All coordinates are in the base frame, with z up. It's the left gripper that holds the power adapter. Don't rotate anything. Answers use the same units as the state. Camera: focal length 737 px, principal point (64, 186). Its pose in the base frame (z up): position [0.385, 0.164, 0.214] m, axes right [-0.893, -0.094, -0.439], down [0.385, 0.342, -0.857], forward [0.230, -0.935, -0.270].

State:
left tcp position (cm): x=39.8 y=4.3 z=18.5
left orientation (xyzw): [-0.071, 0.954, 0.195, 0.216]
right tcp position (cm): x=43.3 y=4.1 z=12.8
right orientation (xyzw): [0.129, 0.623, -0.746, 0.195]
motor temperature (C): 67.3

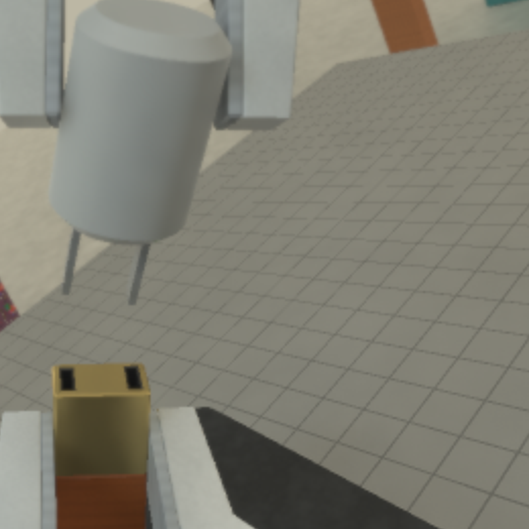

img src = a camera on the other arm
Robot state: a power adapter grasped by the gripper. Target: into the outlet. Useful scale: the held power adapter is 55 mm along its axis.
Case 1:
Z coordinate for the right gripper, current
12.8
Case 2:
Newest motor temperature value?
67.3 C
